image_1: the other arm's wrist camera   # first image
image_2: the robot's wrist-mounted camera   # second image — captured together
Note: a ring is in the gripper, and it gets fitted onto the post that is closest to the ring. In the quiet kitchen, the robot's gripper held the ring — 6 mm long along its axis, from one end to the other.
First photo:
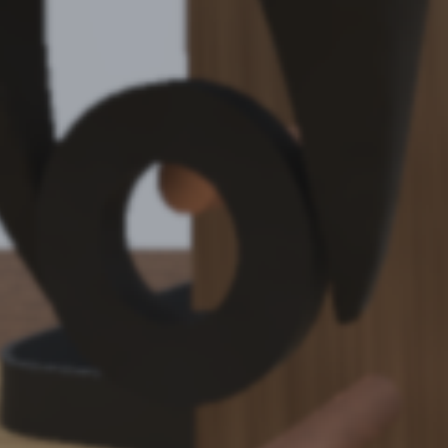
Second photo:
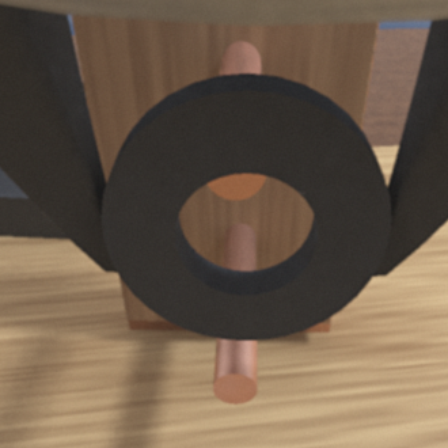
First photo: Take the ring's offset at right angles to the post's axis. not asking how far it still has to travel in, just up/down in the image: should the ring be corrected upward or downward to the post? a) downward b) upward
b

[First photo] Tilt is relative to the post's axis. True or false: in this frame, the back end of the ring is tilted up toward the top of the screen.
False
